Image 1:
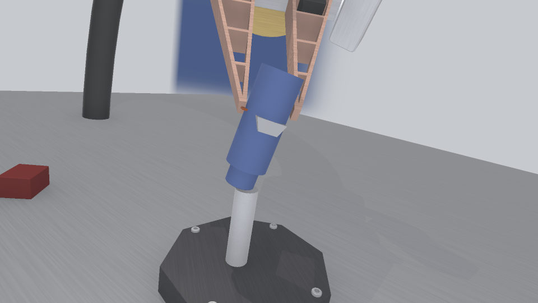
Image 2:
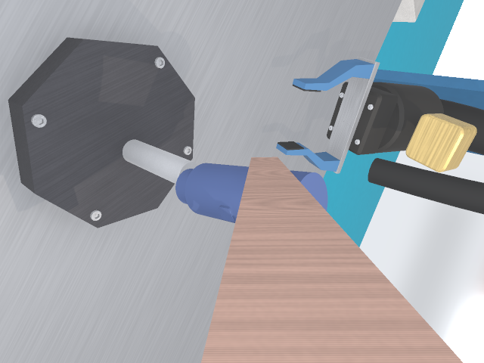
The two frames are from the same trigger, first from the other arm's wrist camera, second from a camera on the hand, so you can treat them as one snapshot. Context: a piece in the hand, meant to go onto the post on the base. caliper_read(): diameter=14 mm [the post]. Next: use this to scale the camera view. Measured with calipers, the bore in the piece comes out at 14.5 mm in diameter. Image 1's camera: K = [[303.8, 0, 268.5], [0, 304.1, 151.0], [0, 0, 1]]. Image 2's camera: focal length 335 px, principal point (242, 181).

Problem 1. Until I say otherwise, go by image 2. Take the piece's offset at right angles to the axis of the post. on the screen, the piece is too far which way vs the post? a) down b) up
a
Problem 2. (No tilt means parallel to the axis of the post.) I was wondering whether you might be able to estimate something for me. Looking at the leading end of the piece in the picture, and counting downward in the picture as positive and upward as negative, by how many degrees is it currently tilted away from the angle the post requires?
+10°
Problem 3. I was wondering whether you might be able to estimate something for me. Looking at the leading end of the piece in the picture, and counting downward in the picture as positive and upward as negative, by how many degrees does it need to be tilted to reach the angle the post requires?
-10°
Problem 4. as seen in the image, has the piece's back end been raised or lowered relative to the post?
it's been raised.
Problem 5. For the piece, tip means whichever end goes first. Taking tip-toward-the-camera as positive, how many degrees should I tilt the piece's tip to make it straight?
8 degrees
